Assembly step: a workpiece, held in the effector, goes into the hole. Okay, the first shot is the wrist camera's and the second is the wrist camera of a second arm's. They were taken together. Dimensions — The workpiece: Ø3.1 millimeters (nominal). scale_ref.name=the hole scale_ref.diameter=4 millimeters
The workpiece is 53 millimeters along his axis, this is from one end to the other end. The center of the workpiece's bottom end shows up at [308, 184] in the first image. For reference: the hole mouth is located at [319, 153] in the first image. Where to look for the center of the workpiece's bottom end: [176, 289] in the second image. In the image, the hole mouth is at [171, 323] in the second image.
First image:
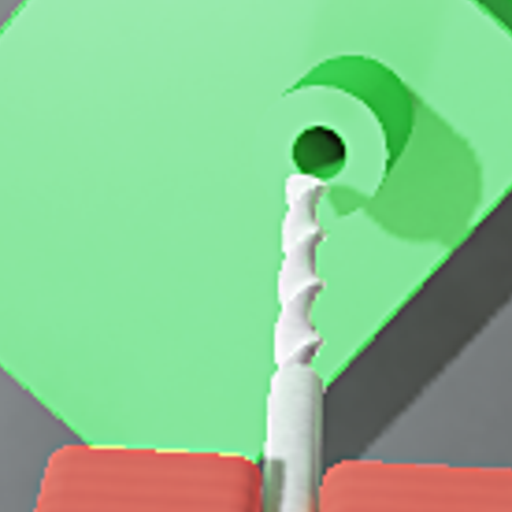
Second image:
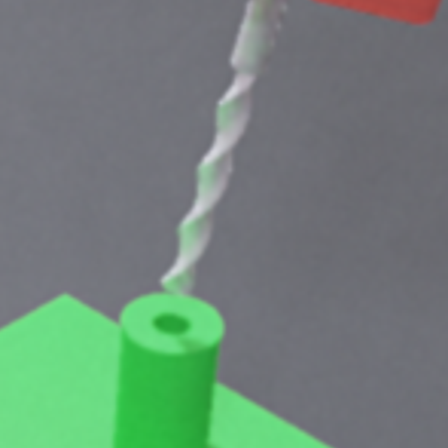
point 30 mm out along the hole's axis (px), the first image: [236, 246]
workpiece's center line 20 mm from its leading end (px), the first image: [301, 312]
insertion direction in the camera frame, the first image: [0.19, -0.22, 0.96]
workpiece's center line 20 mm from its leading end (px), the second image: [223, 142]
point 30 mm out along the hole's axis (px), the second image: [196, 59]
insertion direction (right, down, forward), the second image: [-0.02, 0.84, 0.54]
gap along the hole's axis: 5 mm
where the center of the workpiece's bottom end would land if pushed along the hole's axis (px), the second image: [172, 331]
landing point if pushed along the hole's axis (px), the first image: [319, 170]
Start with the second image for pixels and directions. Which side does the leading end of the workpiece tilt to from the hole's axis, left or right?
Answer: left
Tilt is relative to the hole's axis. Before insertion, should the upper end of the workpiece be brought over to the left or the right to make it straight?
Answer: left
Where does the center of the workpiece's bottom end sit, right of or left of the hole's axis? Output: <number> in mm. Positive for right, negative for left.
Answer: 0
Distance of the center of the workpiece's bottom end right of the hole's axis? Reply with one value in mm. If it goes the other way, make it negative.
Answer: 0
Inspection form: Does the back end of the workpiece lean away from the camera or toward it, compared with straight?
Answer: The back end leans 12° toward the camera.
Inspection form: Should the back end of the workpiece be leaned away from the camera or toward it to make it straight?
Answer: The back end should be leaned 12° away from the camera.
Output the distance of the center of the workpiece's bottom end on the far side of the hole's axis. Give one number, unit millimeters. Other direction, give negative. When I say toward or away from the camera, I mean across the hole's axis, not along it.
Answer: -1
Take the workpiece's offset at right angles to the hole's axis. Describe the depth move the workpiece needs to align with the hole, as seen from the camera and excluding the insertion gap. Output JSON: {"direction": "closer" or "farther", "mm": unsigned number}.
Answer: {"direction": "farther", "mm": 1}
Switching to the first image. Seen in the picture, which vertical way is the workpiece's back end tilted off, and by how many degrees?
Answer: Down, 12°
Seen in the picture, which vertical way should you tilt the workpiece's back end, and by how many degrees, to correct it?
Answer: Up, 12°
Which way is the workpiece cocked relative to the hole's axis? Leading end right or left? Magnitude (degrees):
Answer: 8° left
